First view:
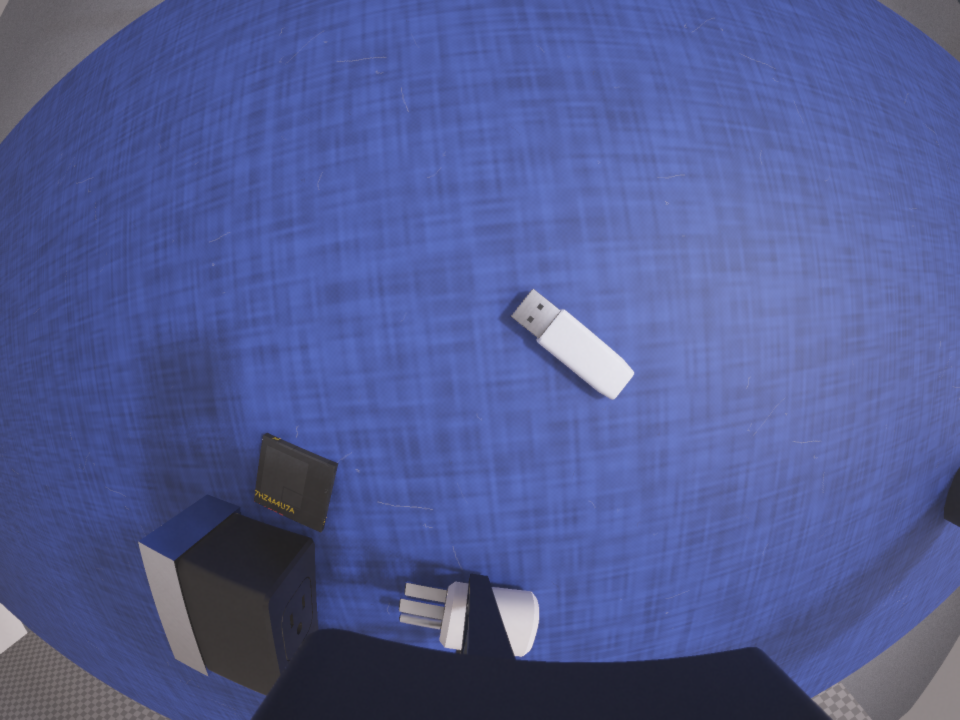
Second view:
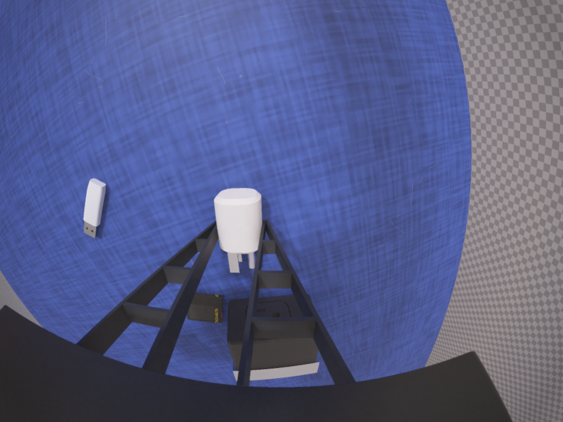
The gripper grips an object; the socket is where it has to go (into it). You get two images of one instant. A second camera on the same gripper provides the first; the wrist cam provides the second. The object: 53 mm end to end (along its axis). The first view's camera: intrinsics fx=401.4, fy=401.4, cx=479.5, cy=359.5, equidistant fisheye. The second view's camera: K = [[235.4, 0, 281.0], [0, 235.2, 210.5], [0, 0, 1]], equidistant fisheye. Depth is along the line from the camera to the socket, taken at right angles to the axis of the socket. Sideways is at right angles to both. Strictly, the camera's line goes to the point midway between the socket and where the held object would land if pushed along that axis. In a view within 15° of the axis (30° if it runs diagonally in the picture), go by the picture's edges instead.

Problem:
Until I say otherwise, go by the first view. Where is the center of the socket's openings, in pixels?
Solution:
(298, 619)
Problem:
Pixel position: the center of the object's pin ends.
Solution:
(401, 605)
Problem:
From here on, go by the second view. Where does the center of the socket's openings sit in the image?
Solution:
(268, 315)
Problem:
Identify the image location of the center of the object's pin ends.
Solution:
(243, 266)
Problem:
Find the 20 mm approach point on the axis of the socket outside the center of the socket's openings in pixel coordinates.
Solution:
(267, 297)
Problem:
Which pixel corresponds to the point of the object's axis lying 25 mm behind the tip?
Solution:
(240, 235)
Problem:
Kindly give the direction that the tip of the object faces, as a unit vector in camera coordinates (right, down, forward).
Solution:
[0.00, 0.92, 0.40]
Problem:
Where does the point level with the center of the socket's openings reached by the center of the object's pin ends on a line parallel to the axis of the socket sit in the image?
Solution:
(248, 307)
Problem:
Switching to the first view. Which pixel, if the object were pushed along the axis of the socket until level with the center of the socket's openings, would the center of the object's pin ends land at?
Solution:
(305, 580)
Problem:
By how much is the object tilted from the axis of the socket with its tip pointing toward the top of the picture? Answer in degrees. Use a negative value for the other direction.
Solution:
0
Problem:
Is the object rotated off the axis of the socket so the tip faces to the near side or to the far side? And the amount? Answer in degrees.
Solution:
0 degrees
